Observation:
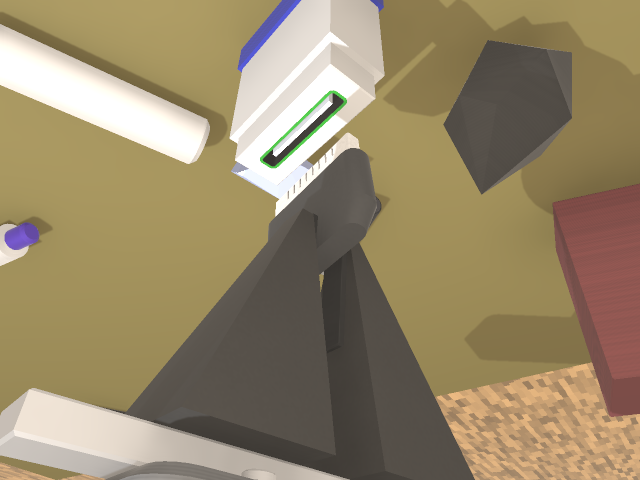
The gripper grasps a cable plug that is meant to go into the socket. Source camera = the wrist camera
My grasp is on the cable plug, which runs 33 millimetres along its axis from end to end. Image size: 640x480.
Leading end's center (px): (315, 172)
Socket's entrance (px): (301, 132)
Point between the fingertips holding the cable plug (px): (322, 228)
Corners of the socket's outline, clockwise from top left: (261, 159), (332, 91), (345, 101), (273, 167)
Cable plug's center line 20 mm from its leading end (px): (317, 222)
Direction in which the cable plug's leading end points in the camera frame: [-0.03, -0.69, 0.72]
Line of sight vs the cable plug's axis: 37 degrees
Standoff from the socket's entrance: 9 mm
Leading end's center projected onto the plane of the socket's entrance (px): (316, 150)
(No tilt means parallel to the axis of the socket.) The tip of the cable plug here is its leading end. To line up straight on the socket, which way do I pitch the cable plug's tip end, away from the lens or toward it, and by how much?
Toward the lens, 7°
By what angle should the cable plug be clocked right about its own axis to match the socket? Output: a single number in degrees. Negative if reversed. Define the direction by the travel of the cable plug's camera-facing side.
0
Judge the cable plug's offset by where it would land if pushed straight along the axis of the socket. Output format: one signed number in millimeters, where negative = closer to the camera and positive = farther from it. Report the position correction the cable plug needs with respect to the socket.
-6
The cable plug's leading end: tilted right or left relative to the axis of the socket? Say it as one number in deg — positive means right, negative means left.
-3
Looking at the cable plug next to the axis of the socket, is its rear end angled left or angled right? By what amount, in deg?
Right, 3 degrees
